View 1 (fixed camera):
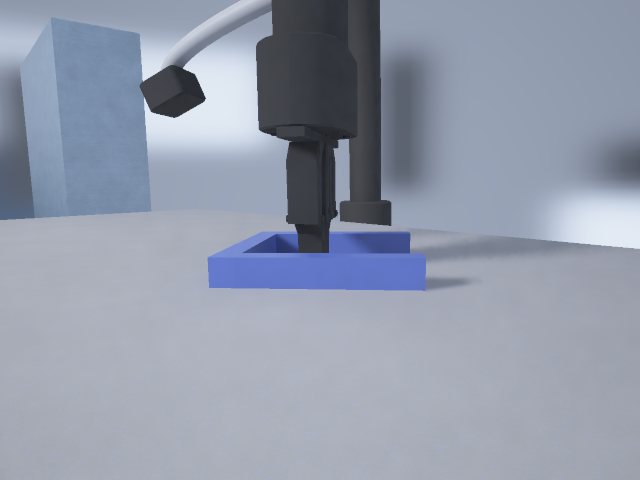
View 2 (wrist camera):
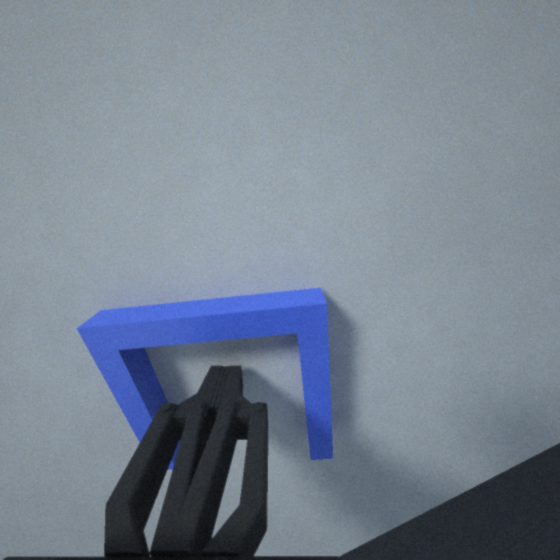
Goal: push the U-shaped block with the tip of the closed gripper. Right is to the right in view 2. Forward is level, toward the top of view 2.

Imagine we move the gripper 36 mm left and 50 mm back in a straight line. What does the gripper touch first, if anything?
The U-shaped block
